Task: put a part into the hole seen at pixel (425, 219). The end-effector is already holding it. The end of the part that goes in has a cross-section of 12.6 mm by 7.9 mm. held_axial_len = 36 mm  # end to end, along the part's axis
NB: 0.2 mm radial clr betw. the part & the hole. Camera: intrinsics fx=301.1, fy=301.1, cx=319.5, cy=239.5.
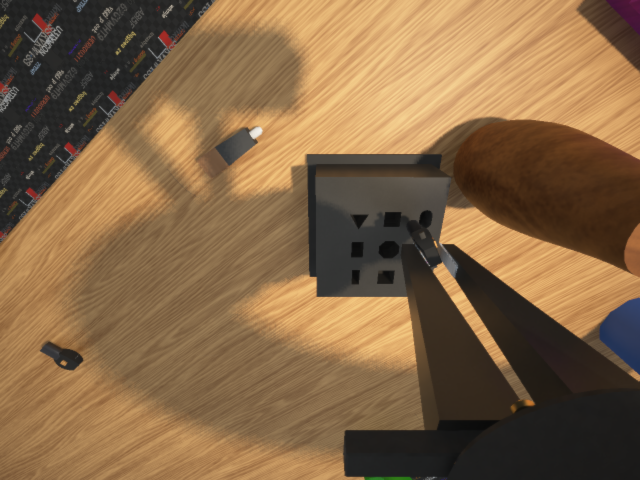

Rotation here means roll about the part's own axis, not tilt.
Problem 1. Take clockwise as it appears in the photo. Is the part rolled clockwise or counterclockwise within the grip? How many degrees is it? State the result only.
Counterclockwise, 28°
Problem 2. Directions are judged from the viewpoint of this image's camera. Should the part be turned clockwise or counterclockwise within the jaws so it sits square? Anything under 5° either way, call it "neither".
Clockwise
